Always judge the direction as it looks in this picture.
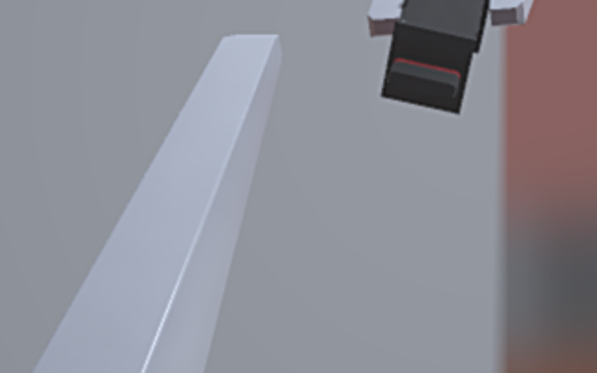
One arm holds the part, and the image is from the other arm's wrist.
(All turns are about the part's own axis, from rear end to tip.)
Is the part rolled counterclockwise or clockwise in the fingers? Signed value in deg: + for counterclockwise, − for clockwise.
-18

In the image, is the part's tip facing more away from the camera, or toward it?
Toward

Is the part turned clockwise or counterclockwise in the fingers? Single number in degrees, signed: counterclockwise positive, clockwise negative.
-18
